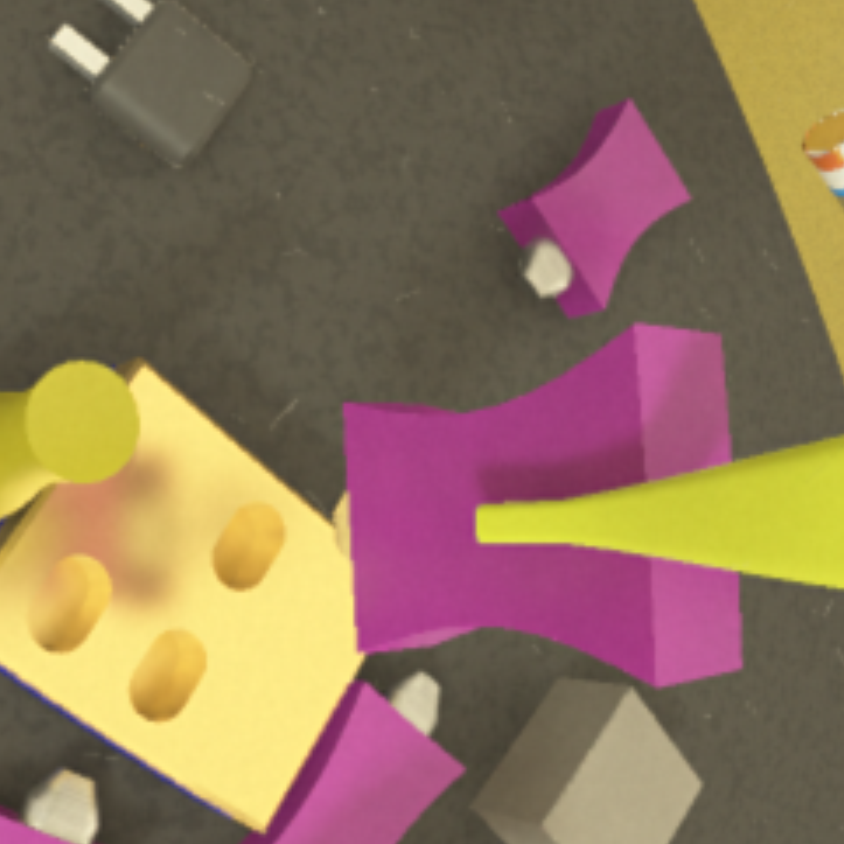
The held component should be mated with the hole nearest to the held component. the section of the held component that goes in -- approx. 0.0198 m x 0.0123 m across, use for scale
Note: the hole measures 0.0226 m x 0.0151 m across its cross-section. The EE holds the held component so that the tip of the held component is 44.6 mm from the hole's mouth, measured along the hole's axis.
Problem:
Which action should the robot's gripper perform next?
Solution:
Swing the held component's tail end 2 degrees away from the camera, pivoting on its leading end. Turn it 38 degrees clockwise, as seen from its tail end. Move the held component 3.5 mm down in the image and 1.3 mm away from the camera. Then guide it straight in.

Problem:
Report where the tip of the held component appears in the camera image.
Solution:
[347, 529]

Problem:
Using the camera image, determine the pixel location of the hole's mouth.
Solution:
[249, 546]

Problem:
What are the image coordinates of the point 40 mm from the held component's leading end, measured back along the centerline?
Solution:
[469, 520]

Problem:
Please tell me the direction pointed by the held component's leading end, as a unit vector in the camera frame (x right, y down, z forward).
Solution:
[-0.56, 0.09, 0.82]

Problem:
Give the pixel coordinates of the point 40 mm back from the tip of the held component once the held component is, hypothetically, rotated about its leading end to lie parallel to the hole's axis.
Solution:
[478, 525]

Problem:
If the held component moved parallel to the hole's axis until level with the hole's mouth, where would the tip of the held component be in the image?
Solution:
[244, 531]
